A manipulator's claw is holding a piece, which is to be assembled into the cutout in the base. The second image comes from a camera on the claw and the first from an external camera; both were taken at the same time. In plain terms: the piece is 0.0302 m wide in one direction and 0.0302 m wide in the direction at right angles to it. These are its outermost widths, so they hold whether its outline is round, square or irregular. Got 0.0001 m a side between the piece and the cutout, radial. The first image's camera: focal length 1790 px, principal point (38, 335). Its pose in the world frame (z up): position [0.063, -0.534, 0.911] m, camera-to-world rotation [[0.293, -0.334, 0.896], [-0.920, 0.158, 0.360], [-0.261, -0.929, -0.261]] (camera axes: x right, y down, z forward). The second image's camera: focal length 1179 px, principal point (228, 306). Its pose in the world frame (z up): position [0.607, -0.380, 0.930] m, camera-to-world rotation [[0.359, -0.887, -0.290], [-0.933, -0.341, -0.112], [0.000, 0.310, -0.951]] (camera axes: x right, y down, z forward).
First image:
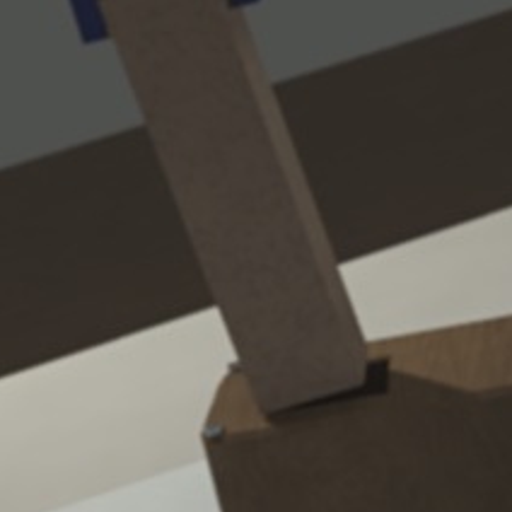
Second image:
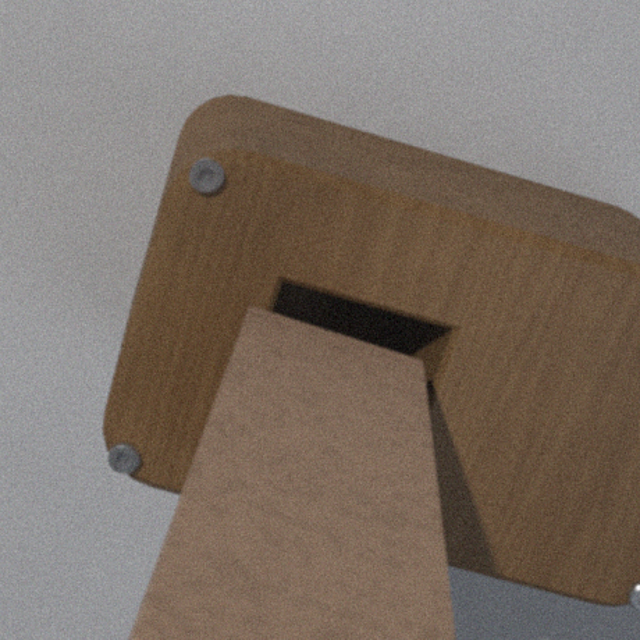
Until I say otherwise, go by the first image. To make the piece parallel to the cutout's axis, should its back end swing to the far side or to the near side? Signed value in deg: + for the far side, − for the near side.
-0.7

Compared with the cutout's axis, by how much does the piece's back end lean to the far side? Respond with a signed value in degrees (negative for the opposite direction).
+0.7

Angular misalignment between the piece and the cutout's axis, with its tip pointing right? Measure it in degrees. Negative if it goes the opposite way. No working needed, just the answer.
+7.0

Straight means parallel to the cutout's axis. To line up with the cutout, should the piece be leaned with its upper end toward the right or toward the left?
Its upper end should be leaned toward the right.

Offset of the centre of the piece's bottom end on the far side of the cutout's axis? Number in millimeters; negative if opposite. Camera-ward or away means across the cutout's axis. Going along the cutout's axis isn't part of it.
-4.1

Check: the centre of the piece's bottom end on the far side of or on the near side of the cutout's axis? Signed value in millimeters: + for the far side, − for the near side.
-4.1

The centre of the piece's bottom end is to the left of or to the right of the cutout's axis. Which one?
Left

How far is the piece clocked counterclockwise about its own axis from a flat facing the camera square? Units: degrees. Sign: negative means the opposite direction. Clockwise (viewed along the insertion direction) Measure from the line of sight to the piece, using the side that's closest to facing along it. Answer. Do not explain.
-11.1

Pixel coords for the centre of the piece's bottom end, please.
(315, 380)

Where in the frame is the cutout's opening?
(334, 383)

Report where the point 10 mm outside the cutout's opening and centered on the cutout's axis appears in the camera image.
(326, 350)

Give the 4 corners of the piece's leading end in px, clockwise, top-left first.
(270, 377), (368, 347), (363, 384), (259, 415)

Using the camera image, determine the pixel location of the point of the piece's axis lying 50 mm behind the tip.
(253, 220)

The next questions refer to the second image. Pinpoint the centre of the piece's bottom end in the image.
(308, 413)

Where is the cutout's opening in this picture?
(340, 387)

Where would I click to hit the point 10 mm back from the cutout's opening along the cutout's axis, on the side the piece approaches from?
(346, 410)

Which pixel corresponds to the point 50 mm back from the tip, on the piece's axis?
(287, 554)

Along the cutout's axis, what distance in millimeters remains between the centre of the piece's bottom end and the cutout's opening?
3.3 mm

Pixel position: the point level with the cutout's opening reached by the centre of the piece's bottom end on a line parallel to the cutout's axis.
(307, 405)

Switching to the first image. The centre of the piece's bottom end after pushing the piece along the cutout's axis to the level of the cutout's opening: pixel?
(317, 391)
